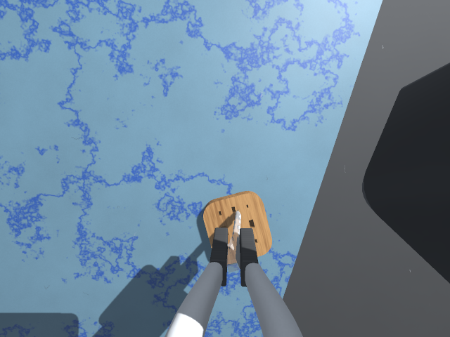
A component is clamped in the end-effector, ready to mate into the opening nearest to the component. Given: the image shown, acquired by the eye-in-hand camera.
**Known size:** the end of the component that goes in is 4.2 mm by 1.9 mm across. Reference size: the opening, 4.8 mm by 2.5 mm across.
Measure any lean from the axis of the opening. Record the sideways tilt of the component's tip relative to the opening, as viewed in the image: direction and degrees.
Right, 11°
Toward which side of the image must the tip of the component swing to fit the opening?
Left
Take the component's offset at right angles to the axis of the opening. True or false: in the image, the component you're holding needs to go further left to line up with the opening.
True
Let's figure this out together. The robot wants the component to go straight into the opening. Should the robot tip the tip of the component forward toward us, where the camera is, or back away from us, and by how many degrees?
Back away from us, 3 degrees.
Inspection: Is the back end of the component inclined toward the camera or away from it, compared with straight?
The back end is inclined 3° away from the camera.
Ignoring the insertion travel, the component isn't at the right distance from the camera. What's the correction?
Bring it closer to the camera.
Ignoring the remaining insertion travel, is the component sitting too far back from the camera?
Yes.
